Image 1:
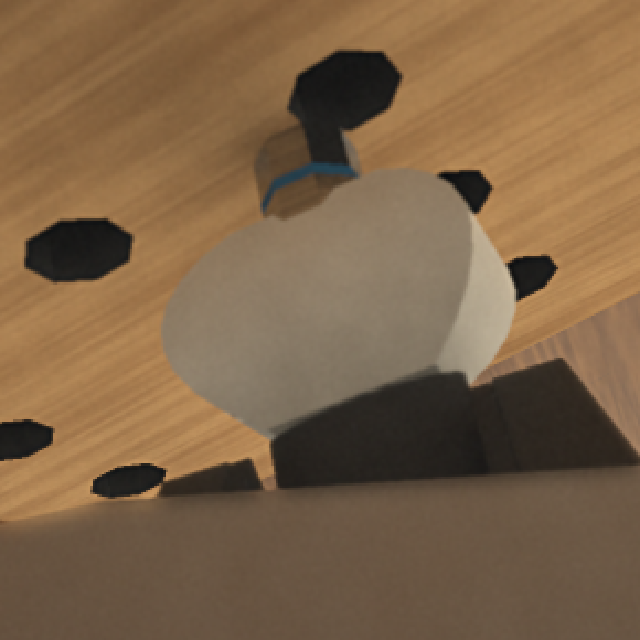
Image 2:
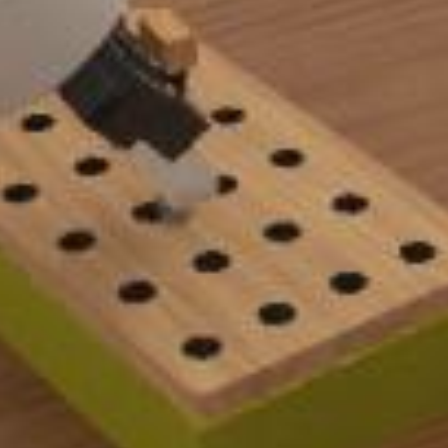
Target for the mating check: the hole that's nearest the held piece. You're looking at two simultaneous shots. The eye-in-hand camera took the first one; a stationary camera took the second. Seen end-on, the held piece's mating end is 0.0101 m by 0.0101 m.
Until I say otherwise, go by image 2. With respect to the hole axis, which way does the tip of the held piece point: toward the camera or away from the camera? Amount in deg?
away, 3 deg

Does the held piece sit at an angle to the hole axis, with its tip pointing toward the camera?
no

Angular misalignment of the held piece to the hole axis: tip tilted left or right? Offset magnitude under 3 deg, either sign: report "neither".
neither

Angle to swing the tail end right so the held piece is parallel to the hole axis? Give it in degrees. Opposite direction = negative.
-2

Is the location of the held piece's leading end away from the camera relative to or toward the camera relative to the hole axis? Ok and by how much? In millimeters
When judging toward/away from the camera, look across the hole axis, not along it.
toward, 5 mm

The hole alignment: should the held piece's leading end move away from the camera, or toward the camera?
away
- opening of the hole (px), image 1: x=345, y=92
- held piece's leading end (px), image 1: x=303, y=153
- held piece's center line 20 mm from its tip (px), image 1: x=343, y=318
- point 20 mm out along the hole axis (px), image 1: x=404, y=251
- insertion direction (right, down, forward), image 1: [-0.26, -0.75, 0.61]
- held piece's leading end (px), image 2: x=175, y=217
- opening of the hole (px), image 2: x=150, y=212
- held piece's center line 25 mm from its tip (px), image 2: x=172, y=149
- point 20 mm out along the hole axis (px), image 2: x=144, y=157
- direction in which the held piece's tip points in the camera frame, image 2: [-0.07, 0.81, 0.58]
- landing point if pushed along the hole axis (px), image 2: x=175, y=218
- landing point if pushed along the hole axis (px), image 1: x=302, y=150

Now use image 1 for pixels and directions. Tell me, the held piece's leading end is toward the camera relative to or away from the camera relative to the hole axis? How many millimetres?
away, 6 mm
